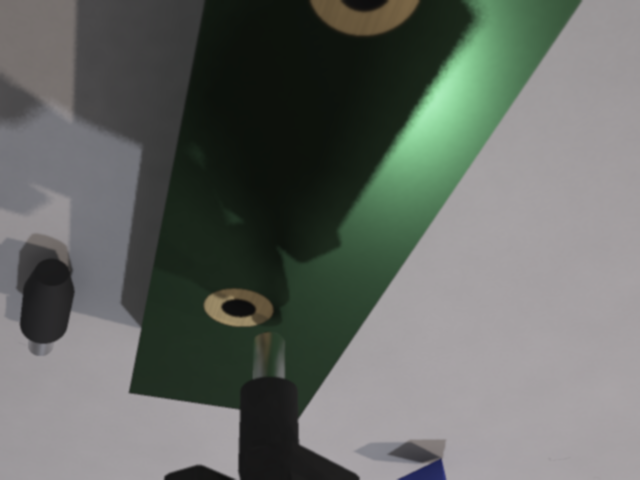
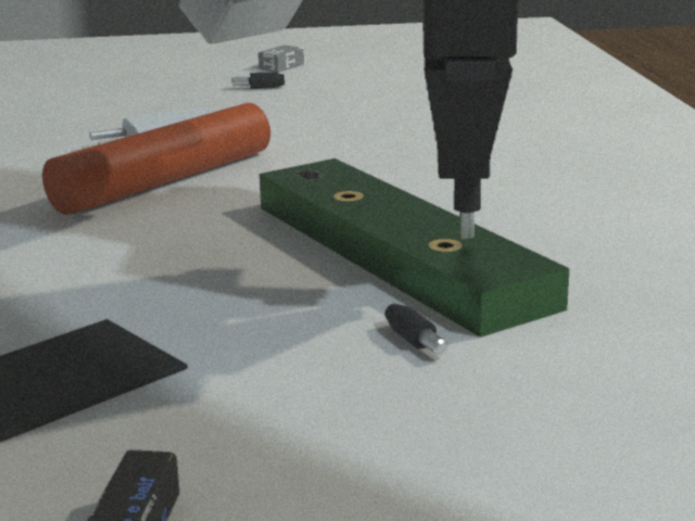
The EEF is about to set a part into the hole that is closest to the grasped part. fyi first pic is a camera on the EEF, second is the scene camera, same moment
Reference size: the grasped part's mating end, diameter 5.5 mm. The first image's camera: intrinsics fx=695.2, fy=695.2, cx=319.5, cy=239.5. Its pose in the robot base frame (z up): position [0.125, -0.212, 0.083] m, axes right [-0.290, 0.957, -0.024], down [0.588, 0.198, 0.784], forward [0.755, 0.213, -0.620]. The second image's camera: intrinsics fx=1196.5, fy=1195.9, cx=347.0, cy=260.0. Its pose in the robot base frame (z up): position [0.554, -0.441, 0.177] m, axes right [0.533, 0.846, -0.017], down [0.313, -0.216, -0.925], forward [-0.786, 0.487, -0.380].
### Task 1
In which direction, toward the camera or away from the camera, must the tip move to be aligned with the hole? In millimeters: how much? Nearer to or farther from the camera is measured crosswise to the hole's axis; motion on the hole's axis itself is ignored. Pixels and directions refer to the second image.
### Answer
1 mm toward
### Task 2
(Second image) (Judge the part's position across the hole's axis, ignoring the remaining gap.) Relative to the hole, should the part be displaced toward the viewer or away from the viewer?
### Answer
Toward the viewer
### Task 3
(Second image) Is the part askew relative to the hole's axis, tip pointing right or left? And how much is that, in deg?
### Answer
1° right
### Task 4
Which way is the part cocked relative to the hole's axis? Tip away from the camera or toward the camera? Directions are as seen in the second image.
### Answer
Toward
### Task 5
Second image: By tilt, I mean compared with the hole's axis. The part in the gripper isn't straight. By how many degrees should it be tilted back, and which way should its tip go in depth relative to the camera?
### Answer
6°, tip away from the camera
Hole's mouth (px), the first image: (238, 308)
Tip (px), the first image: (269, 337)
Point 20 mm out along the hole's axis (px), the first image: (226, 414)
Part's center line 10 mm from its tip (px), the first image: (269, 386)
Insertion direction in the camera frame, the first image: [0.02, -0.78, 0.62]
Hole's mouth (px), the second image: (445, 245)
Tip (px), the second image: (466, 238)
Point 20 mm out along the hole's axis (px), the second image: (446, 193)
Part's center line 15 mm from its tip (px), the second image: (467, 198)
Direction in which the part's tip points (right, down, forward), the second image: [0.02, 0.96, 0.29]
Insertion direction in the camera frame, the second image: [0.02, 0.92, 0.38]
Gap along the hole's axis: 2 mm
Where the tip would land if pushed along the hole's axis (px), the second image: (466, 244)
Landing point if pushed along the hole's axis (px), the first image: (269, 325)
